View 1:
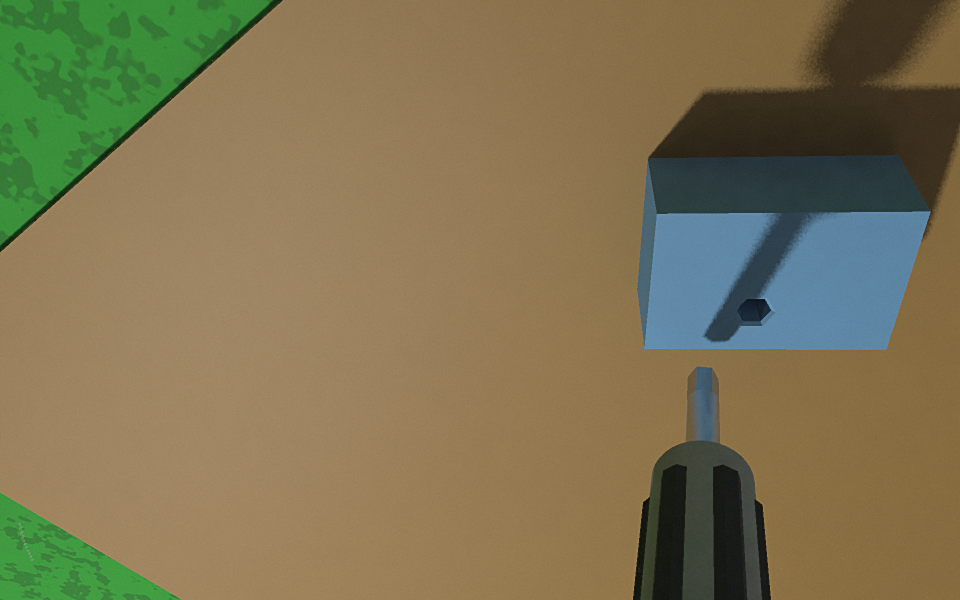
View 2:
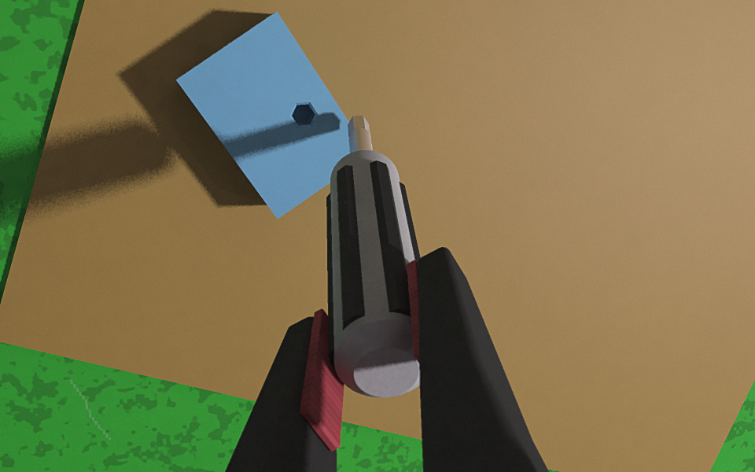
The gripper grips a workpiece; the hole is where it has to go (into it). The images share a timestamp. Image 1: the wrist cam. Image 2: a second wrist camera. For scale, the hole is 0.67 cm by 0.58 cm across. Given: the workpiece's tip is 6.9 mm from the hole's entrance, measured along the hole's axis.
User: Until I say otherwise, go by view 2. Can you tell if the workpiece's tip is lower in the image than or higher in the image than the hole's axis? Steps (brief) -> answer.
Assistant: Tip at [358, 123], hole at [303, 115]
Gap along the axis ≈ 6.9 mm
Pushed straight in, it lands at [353, 121]
Its miss has a component of 7.3 px down in the image
Scale that way ≈ 3.54 px/mm
Offset = 7.3 / 3.54 = 2.1 mm
So: lower

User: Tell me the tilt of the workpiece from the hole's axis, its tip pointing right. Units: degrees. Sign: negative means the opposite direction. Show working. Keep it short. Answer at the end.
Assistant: Tip at [358, 123]
50 mm back along its center line: [368, 211]
If it were straight, that would be at [401, 149]
The difference has a component of 31.1 px left
At about 4.52 px/mm, that's 31.1 / 4.52 = 6.9 mm
Its rear end leans asin(6.9 / 50) = 8° that way, so its tip points right
So: 8

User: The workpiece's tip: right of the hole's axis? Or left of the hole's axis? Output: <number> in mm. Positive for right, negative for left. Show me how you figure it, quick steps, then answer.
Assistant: Tip at [358, 123], hole at [303, 115]
Gap along the axis ≈ 6.9 mm
Pushed straight in, it lands at [353, 121]
Its miss has a component of 49.9 px right
Scale that way ≈ 3.48 px/mm
Offset = 49.9 / 3.48 = 14.3 mm
So: 14.3

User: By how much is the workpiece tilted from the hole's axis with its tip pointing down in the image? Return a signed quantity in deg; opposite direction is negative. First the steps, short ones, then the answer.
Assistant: Tip at [358, 123]
50 mm back along its center line: [368, 211]
If it were straight, that would be at [401, 149]
The difference has a component of 62.7 px down in the image
At about 4.57 px/mm, that's 62.7 / 4.57 = 13.7 mm
Its rear end leans asin(13.7 / 50) = 16° that way, so its tip points up in the image
So: -16
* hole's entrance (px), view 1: [754, 312]
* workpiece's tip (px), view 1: [703, 377]
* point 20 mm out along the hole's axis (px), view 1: [774, 385]
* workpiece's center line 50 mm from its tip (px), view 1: [701, 539]
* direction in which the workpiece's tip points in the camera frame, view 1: [0.22, -0.41, 0.89]
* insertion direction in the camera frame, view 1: [0.06, -0.64, 0.77]
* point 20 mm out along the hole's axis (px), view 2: [312, 122]
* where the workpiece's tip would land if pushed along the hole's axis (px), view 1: [698, 353]
